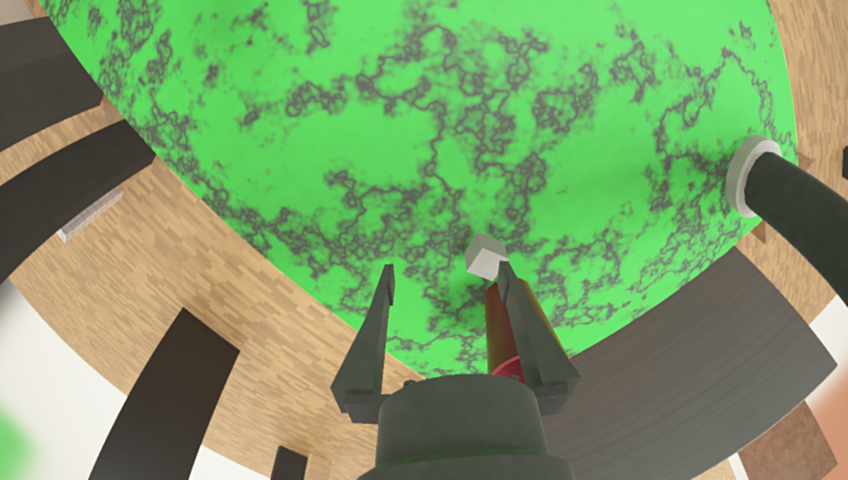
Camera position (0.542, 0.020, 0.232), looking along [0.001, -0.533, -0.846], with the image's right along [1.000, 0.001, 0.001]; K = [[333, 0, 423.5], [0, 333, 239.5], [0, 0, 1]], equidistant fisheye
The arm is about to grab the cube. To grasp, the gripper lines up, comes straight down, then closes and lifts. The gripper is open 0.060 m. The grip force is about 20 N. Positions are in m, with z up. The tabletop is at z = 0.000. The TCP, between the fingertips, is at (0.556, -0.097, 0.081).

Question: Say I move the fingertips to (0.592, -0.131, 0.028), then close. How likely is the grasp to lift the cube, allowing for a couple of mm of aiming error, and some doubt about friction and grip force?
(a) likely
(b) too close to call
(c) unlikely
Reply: c

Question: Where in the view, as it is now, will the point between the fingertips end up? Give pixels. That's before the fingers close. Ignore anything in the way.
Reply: (488, 264)

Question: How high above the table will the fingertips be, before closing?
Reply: 0.028 m

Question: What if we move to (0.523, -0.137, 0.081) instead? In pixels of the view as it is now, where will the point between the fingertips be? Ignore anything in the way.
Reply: (393, 320)

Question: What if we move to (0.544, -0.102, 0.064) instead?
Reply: (426, 261)

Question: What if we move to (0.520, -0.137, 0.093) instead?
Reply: (387, 334)
